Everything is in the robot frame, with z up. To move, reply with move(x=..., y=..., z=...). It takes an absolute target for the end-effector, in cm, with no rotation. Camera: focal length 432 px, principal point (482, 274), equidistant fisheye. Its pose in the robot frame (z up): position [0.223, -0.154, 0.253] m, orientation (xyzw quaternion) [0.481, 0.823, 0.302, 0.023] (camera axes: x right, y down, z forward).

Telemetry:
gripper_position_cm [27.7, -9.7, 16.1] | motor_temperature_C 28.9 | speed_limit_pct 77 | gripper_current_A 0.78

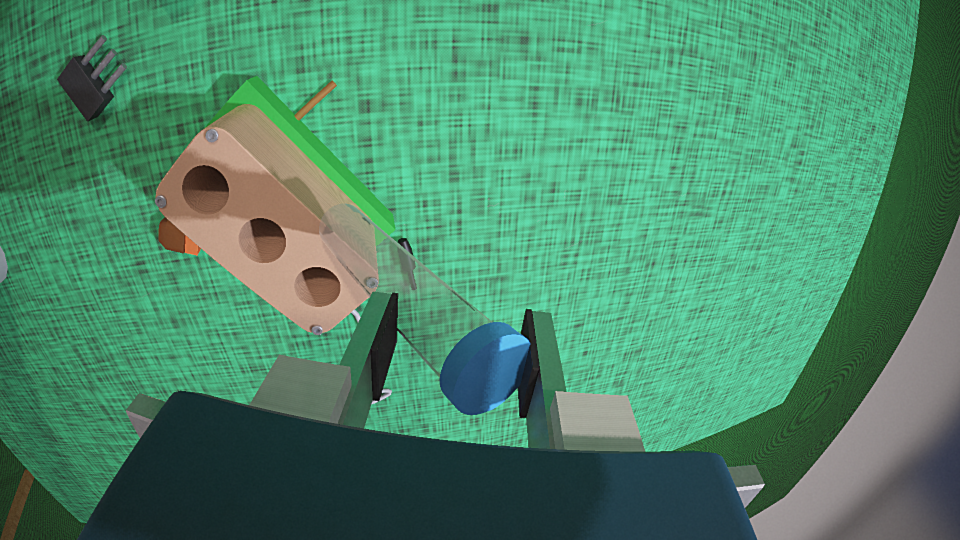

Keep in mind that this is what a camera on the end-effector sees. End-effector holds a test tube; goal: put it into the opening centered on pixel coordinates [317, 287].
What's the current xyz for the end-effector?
[27.7, -9.7, 16.1]

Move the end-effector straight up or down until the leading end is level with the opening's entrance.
move(x=27.7, y=-9.7, z=15.1)

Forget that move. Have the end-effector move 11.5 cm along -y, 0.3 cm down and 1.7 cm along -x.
move(x=26.0, y=-21.2, z=15.8)
